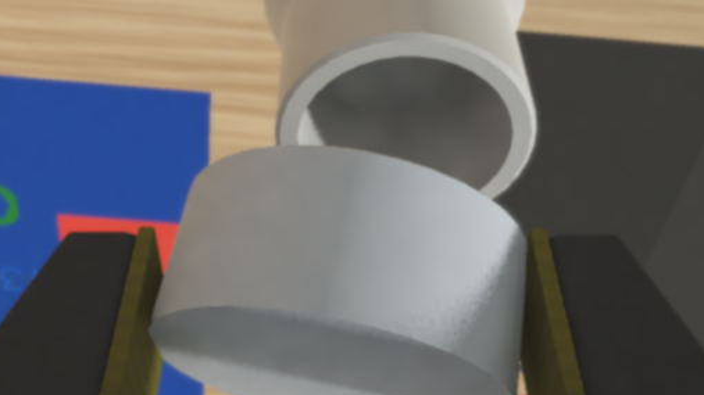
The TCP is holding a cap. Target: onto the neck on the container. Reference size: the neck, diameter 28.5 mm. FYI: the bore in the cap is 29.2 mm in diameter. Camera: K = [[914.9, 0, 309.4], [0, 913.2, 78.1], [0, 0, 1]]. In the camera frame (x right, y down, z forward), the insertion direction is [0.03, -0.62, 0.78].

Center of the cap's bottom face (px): [354, 230]
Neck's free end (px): [404, 141]
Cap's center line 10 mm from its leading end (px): [336, 326]
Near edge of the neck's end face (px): [402, 40]
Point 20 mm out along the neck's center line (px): [416, 287]
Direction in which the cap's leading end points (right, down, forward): [0.20, -0.82, 0.54]
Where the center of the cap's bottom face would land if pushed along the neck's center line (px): [353, 150]
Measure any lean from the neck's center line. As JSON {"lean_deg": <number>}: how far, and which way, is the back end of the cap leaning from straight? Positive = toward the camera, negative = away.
{"lean_deg": -17}
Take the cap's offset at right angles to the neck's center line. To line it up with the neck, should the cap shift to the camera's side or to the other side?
the camera's side
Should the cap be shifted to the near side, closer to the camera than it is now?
Yes
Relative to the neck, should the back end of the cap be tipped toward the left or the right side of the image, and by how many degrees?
Toward the right side, 11 degrees
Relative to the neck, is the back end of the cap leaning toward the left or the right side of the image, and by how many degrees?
Toward the left side, 11 degrees
